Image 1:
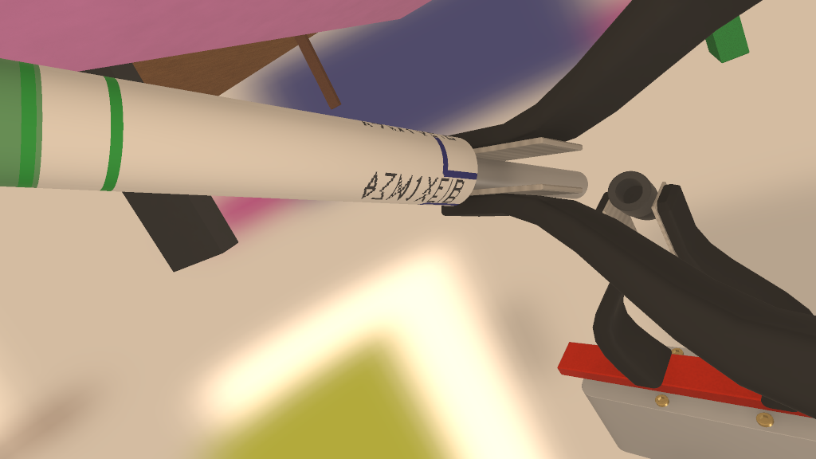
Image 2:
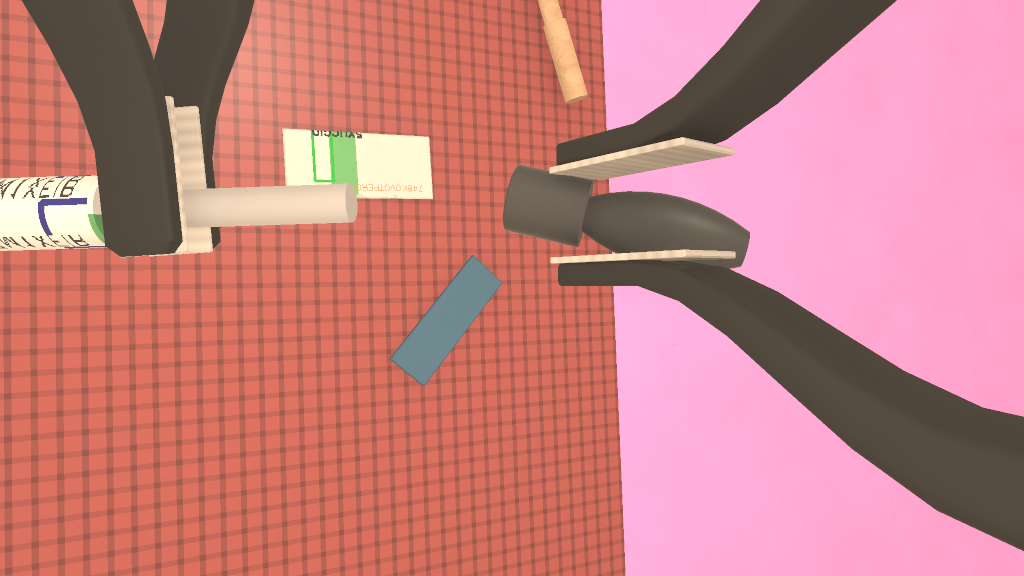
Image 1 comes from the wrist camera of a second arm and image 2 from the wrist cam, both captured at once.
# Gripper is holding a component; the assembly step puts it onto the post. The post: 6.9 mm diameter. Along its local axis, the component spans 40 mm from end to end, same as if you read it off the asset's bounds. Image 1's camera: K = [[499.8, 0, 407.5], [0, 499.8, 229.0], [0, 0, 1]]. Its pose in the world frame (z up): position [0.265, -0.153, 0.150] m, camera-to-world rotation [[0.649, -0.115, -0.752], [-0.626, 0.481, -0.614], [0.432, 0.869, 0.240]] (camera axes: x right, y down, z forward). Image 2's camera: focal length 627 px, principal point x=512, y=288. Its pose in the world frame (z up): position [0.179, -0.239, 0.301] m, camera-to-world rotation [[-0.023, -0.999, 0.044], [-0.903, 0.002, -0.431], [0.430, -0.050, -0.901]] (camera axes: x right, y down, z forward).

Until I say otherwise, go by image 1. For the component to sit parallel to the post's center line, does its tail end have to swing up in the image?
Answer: Yes
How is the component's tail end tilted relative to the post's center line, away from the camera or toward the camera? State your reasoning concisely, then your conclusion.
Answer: Leading end at x=628, y=190
30 mm back along its center line: x=646, y=206
If it were straight, that would be at x=671, y=195
The difference has a component of 21.5 px away from the camera
At about 3.1 px/mm, that's 21.5 / 3.1 = 6.9 mm
Its tail end leans asin(6.9 / 30) = 13° that way, so its leading end points toward the camera
So: Away
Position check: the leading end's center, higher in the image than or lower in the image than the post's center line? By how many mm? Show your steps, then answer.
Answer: Leading end at x=628, y=190, post at x=575, y=185
Gap along the axis ≈ 28.6 mm
Pushed straight on, it lands at x=575, y=185
Its miss has a component of 0.0 px up in the image
Scale that way ≈ 4.04 px/mm
Offset = 0.0 / 4.04 = 0.0 mm
So: 0.0 mm
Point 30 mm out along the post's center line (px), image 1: x=631, y=191
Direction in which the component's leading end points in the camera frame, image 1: [-0.56, -0.11, -0.82]
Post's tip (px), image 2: x=351, y=203
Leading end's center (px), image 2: x=511, y=197
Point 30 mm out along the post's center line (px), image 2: x=520, y=197
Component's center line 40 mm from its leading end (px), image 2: x=744, y=249
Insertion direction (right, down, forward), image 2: [-1.00, 0.03, 0.06]
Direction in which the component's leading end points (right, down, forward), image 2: [-0.96, -0.24, 0.15]
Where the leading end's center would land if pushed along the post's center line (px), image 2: x=351, y=203
